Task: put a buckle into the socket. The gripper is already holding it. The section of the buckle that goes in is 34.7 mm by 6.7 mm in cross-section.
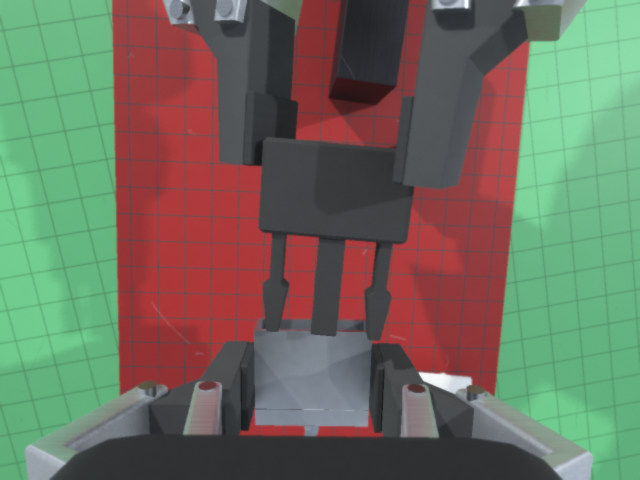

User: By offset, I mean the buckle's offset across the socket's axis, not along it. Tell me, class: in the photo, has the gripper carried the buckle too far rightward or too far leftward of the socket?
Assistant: It has carried it too far rightward.

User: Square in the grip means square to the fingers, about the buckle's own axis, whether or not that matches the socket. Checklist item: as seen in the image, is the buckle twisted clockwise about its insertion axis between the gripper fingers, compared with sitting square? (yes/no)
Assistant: No

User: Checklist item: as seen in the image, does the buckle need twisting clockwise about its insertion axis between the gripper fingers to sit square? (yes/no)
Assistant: Yes

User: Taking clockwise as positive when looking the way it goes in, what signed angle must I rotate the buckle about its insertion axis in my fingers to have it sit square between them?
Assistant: 27°

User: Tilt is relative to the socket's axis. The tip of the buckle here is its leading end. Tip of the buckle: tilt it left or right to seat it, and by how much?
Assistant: Right by 4°

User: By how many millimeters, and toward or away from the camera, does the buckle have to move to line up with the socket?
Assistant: 22.6 mm away from the camera.
